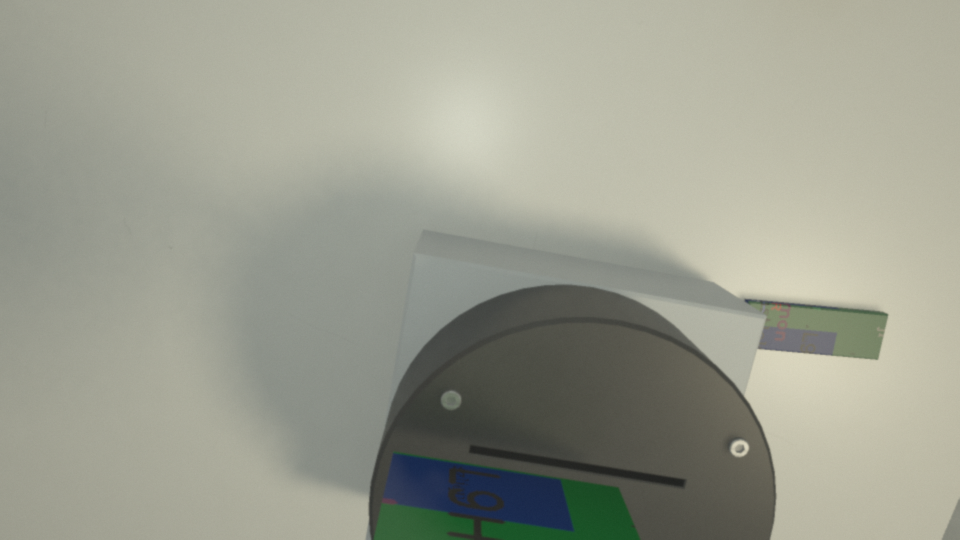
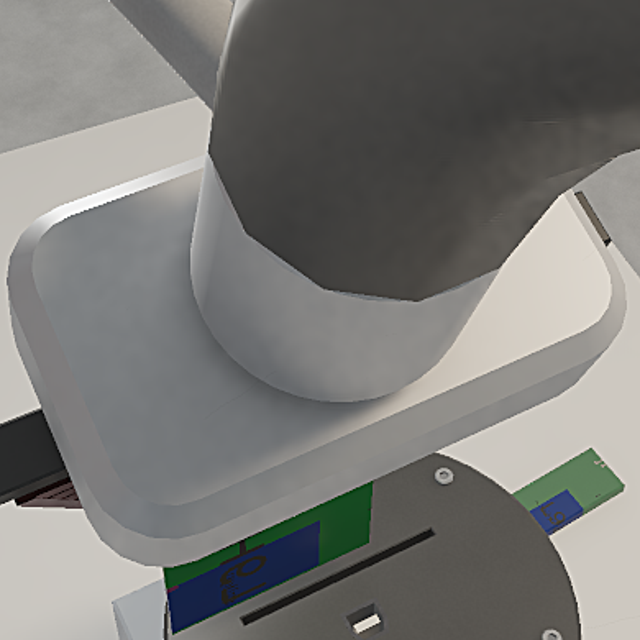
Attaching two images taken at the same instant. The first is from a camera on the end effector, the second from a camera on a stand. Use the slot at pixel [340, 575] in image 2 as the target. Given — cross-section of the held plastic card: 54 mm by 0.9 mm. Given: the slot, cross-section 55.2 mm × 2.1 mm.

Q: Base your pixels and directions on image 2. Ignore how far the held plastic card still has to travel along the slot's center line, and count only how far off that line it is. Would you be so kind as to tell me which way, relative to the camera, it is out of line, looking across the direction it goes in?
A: Toward the camera

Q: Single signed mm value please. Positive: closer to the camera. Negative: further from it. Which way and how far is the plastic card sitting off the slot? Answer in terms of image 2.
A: 8

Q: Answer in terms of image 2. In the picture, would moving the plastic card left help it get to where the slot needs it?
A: No
